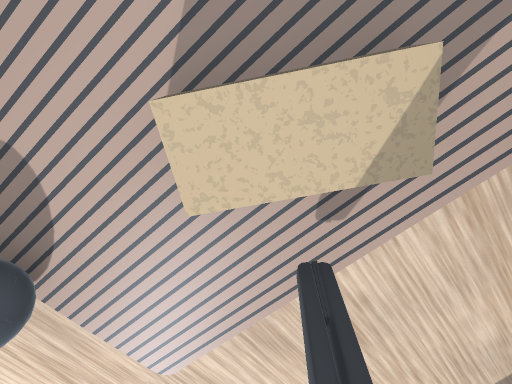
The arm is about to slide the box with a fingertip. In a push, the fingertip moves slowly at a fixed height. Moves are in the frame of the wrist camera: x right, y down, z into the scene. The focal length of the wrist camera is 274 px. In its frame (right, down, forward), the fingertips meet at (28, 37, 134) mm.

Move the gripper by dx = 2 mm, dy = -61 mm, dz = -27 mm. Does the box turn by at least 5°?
Yes.

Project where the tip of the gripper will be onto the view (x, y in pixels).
(332, 130)

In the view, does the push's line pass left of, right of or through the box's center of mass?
Right of it

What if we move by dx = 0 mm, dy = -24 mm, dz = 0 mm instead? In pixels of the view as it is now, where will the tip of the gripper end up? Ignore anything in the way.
(312, 219)
